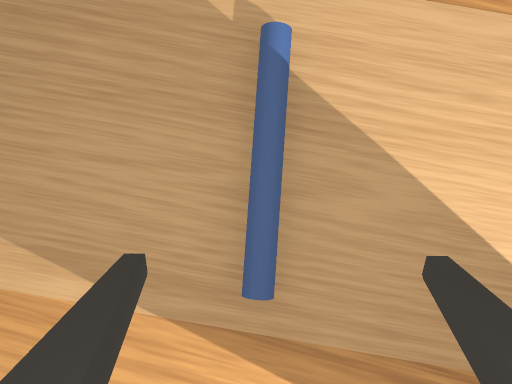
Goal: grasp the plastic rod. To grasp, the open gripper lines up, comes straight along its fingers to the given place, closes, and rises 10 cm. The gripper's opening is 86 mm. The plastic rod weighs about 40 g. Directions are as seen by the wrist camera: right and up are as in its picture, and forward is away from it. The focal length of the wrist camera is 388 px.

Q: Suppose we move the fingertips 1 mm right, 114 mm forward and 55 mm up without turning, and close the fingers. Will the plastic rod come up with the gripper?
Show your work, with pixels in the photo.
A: Open fingertips: [200, 137] and [343, 138]
Their height above the table: 7 mm
Way in: clear.
The fingers overlap it by 17 mm from their tips.
Width at the pads: 18 mm
Once gripped, the pads press on it head-on.
Weight: about 40 g
Center of mass: [267, 160]
The pads can hold that.
Answer: Yes.

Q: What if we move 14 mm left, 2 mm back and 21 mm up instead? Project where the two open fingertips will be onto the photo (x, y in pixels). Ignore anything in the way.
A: [100, 195] and [381, 198]
